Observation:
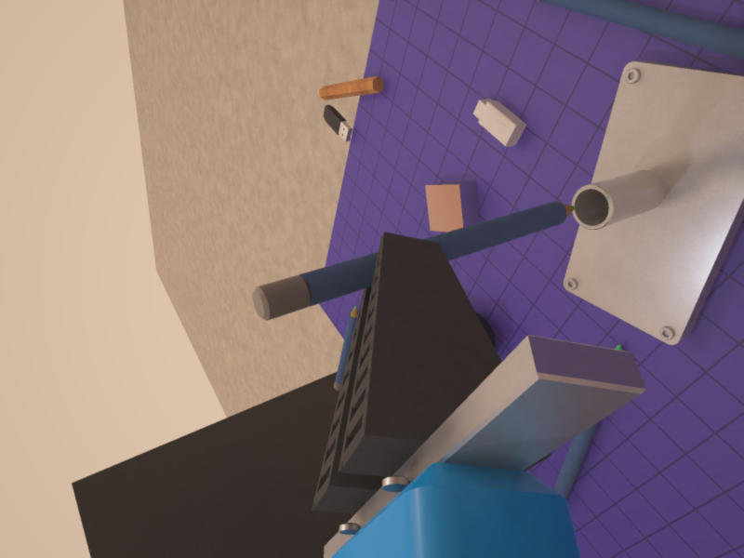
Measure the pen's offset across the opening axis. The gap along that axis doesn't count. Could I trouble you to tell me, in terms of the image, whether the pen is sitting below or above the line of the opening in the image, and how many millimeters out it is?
Above, 2.0 mm

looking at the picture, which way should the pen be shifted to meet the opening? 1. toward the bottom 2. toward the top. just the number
1
